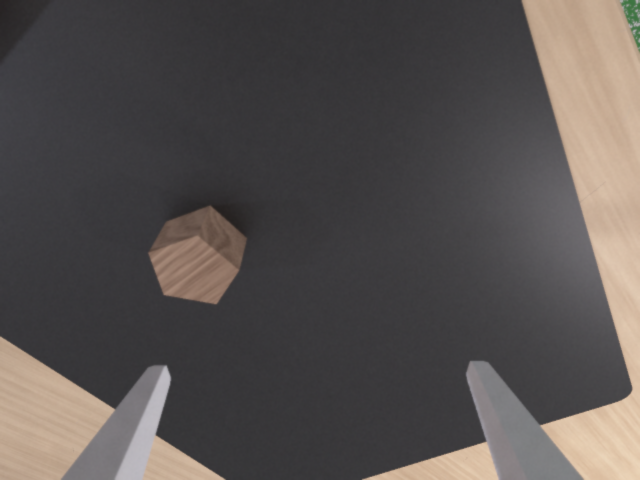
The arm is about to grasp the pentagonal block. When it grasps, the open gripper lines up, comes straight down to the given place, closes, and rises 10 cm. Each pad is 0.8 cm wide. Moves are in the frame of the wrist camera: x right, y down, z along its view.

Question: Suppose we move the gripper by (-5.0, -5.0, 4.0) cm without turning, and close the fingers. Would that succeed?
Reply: Yes.

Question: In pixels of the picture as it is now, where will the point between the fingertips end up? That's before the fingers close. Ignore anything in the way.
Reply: (202, 221)

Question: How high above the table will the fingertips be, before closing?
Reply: 0.4 cm

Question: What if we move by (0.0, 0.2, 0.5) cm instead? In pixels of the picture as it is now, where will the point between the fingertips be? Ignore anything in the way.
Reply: (318, 371)

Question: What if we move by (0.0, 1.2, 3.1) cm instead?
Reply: (319, 375)

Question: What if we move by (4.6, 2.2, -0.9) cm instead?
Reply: (467, 450)

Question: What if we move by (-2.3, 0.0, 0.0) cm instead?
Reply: (247, 369)

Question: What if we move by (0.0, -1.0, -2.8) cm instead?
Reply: (318, 366)

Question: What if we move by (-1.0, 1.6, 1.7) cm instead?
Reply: (290, 396)

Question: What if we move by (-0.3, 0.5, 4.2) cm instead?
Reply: (311, 350)
